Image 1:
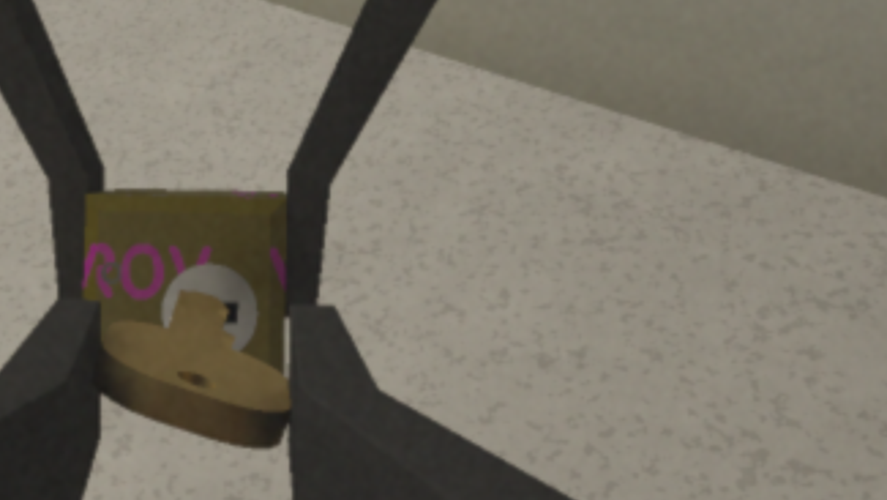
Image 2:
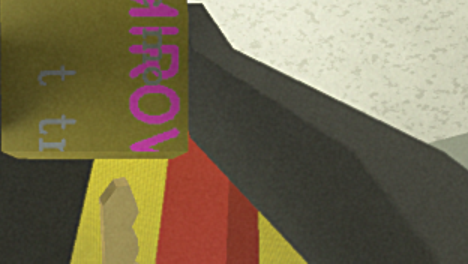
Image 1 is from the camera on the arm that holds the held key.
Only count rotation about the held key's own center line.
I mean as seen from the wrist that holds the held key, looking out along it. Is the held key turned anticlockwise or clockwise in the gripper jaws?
Clockwise
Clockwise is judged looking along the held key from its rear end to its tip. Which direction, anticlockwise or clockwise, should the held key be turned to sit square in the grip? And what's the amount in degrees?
Anticlockwise, 17°
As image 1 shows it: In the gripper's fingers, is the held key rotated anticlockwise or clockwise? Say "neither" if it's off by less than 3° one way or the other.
Clockwise
